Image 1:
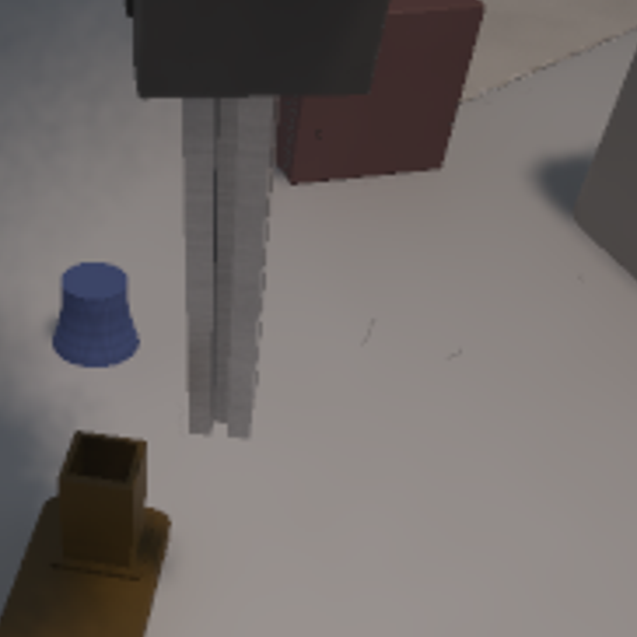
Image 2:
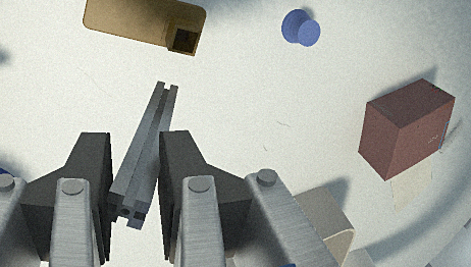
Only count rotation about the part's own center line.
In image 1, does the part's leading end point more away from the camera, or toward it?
Away
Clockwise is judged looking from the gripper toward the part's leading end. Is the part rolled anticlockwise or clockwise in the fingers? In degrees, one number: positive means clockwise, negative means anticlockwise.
+14.2
